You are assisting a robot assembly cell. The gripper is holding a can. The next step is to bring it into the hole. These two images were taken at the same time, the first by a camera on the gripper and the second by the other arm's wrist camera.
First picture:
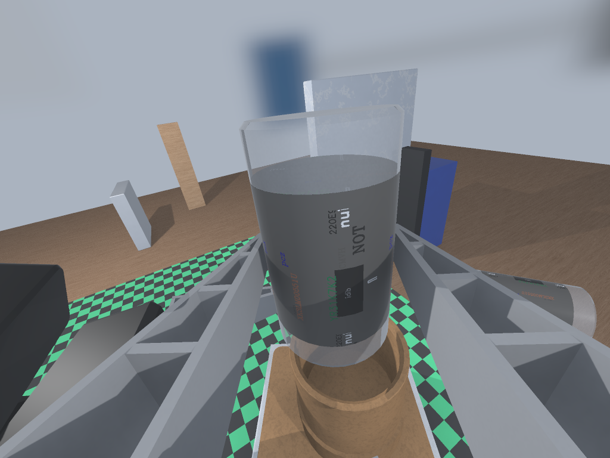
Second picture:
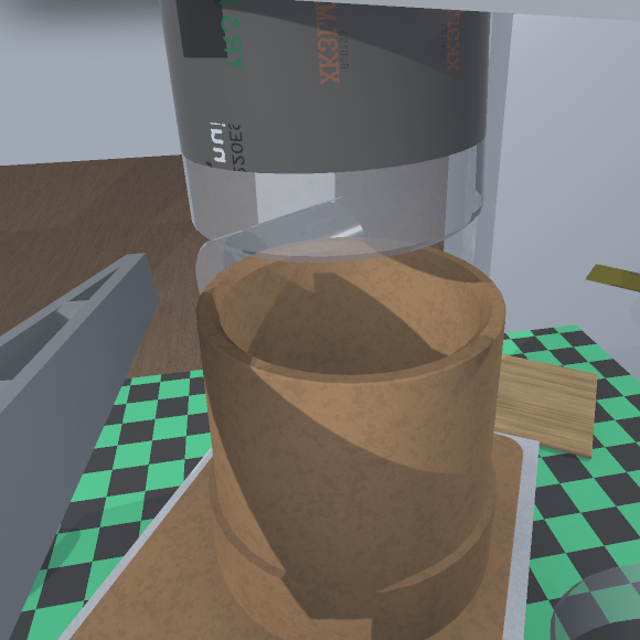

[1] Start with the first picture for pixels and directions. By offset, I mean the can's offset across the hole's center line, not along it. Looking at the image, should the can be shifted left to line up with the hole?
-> No

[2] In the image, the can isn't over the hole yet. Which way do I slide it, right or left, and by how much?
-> Right, 7 mm

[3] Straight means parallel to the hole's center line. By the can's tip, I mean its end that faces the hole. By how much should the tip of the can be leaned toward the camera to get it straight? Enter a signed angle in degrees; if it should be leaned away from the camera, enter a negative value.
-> -3°

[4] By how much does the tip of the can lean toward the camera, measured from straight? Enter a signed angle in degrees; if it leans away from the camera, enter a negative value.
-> 3°

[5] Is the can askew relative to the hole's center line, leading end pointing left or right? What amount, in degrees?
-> 0°
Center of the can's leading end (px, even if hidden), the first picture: [332, 319]
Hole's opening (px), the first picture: [346, 344]
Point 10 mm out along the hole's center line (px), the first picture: [346, 333]
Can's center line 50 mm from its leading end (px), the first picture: [327, 240]
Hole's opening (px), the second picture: [349, 293]
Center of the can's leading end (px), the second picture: [337, 210]
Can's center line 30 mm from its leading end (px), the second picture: [328, 57]
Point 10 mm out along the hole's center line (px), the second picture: [349, 253]
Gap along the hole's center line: 22 mm
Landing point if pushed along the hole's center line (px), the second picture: [338, 307]
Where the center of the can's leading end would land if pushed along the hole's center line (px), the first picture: [334, 344]

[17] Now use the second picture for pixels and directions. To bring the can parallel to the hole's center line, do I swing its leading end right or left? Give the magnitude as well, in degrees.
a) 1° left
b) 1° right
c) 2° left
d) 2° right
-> c

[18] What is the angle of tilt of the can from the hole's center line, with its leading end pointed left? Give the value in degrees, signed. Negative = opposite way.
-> -2
